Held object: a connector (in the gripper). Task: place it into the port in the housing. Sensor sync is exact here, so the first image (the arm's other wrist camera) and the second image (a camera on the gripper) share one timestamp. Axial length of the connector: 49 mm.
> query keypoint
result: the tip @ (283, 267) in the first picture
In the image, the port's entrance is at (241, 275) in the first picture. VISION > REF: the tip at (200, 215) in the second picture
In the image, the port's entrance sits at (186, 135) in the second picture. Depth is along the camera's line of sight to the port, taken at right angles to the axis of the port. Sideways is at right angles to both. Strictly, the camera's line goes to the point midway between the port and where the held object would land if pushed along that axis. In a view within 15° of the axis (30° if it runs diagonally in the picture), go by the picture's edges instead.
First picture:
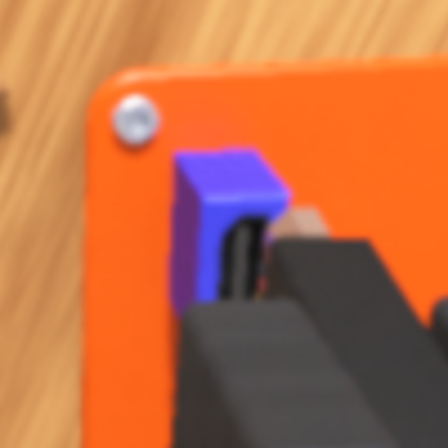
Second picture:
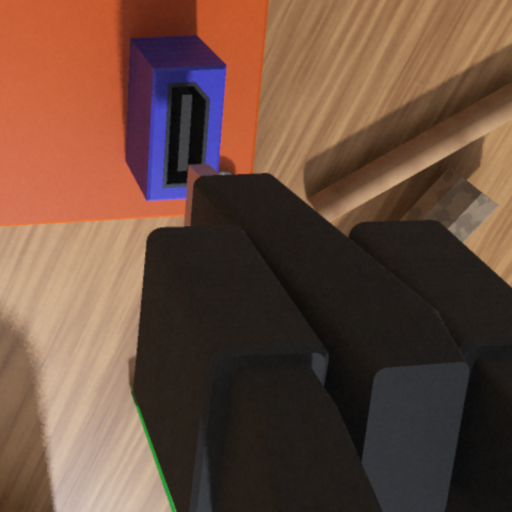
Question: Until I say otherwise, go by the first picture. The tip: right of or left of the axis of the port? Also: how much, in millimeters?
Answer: 4.2 mm right
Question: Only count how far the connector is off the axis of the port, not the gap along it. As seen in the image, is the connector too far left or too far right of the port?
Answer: Too far right
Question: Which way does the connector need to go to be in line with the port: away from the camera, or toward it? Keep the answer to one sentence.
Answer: It needs to go away from the camera.
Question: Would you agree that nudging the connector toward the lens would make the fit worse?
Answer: Yes
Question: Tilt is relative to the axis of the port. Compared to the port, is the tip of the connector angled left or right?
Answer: Right.
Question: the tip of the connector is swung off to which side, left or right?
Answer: right
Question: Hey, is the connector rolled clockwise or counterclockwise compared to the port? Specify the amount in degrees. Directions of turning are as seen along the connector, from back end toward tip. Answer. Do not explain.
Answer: 2 degrees clockwise
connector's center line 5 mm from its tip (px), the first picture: (295, 292)
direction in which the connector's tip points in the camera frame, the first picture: [-0.04, -0.45, 0.89]
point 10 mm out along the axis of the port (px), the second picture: (208, 166)
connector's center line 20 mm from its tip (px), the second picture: (264, 285)
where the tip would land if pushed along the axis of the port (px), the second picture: (178, 179)
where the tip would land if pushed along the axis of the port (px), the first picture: (252, 223)
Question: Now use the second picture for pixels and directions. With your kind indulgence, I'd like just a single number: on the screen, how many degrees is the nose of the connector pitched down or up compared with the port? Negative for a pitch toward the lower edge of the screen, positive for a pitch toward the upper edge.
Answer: -5°
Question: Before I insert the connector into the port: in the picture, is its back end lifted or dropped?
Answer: Lifted
